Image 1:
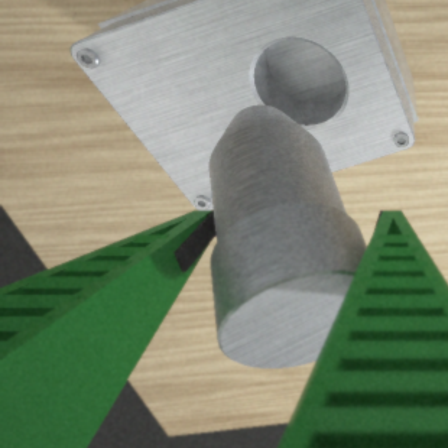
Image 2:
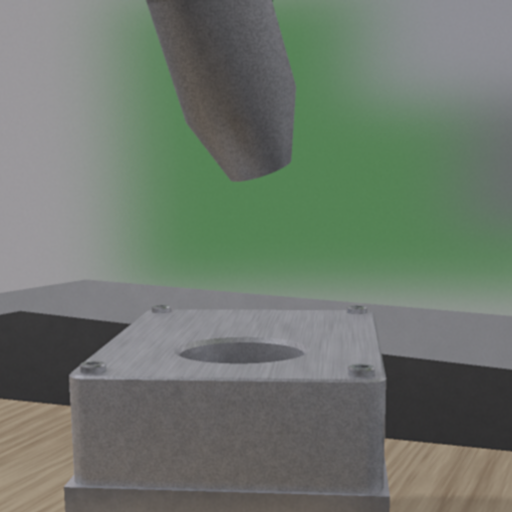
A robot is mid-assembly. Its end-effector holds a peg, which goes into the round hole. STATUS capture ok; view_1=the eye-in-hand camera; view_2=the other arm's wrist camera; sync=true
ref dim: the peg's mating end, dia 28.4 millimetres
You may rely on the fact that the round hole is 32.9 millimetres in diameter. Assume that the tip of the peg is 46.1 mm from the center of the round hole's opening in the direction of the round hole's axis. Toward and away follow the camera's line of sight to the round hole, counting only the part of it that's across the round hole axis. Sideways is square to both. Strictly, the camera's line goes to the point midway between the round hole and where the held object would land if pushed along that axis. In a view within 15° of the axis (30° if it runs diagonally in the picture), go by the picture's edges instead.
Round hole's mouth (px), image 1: [300, 86]
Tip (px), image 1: [261, 129]
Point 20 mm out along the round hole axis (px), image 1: [291, 107]
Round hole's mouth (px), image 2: [241, 349]
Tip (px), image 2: [260, 169]
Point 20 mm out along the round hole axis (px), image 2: [240, 273]
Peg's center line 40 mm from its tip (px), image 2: [211, 9]
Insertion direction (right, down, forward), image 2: [0.02, 0.98, 0.21]
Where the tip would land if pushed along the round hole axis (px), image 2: [261, 348]
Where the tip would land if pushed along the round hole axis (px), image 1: [289, 74]
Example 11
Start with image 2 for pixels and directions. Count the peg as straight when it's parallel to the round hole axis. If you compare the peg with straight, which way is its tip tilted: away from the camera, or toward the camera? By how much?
Away from the camera, 11.9 degrees
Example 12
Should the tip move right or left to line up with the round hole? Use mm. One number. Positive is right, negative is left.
-5
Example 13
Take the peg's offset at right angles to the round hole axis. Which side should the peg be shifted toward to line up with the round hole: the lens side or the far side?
the lens side
